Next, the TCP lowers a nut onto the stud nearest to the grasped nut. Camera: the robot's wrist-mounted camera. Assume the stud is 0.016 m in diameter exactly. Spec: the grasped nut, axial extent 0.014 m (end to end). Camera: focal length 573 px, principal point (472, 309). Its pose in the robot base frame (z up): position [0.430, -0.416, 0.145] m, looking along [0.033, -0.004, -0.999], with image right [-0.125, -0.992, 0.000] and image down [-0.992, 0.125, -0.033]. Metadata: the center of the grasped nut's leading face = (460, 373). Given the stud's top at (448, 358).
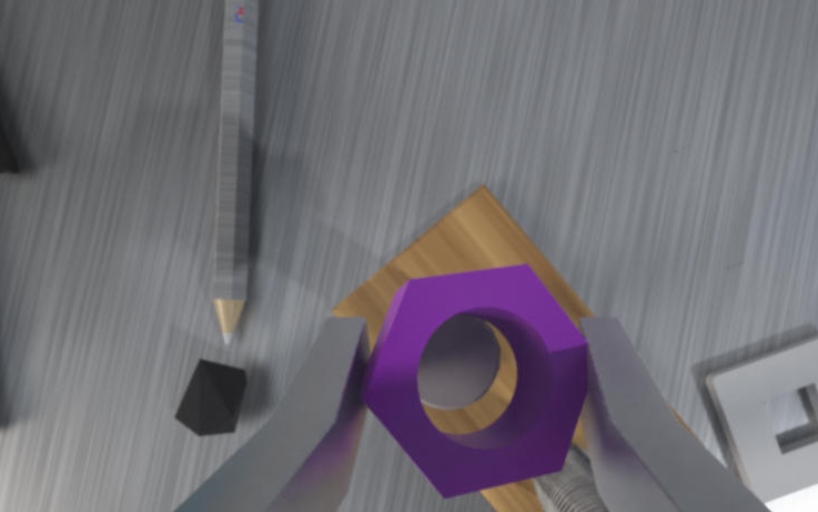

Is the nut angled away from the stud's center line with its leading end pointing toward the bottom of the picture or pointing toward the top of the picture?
Down

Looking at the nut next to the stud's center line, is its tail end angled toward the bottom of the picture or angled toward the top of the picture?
Up

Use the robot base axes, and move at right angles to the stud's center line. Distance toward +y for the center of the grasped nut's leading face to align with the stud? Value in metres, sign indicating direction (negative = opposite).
0.002

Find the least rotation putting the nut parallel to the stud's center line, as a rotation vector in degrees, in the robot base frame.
[-15, -1, 0]

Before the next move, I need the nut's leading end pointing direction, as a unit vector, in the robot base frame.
[-0.01, 0.26, -0.97]

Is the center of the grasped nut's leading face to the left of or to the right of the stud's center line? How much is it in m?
Right, 0.002 m

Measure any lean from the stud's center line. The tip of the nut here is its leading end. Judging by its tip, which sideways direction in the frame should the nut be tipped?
Right

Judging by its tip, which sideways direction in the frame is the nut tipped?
Left

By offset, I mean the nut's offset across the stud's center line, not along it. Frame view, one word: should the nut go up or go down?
up

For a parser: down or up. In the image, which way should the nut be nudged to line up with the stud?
up
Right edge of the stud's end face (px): (496, 358)
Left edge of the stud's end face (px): (399, 358)
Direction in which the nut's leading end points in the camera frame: [-0.26, 0.08, 0.96]
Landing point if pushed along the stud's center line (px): (461, 371)
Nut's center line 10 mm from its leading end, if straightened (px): (459, 380)
